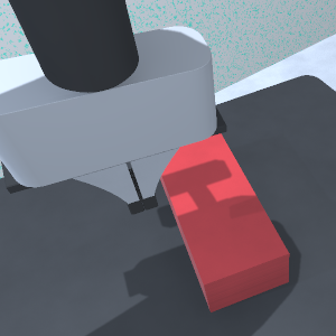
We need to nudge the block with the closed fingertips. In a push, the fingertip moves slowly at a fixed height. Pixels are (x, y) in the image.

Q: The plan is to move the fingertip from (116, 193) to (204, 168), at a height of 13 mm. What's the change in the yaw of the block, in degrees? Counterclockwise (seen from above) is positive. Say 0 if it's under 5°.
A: -29
